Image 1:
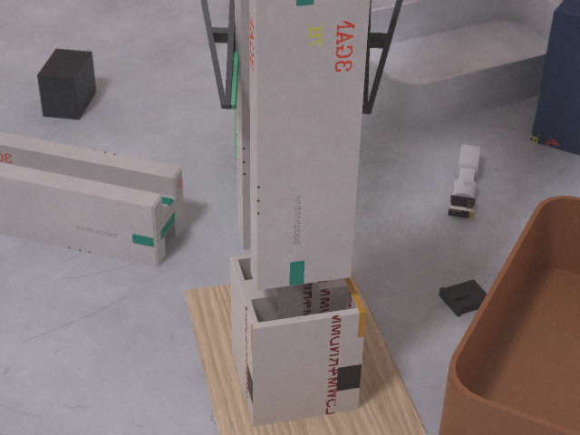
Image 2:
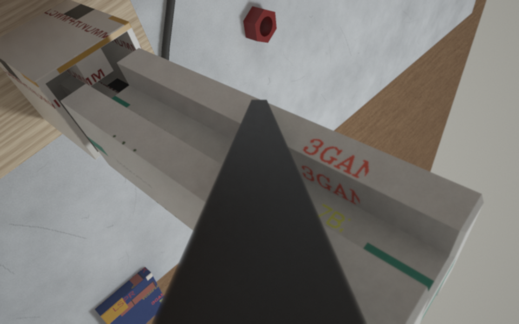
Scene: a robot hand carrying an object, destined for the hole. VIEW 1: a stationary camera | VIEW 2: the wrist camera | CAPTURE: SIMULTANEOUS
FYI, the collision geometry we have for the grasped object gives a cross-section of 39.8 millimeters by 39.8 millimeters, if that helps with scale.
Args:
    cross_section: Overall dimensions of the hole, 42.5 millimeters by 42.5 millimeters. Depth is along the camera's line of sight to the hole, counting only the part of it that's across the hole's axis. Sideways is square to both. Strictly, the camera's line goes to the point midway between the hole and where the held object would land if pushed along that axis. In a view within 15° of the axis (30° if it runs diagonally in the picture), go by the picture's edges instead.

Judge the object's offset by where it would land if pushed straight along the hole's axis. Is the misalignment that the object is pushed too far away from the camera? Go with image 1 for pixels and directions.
Yes
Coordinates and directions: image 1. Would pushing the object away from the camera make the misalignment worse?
Yes
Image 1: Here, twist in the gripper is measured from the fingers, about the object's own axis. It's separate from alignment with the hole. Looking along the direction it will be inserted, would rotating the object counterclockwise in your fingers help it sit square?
No
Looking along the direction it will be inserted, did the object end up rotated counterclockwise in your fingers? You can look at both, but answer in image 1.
Yes
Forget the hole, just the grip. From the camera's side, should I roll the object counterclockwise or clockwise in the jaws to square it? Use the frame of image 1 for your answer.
clockwise
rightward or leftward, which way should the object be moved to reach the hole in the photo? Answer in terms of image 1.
rightward
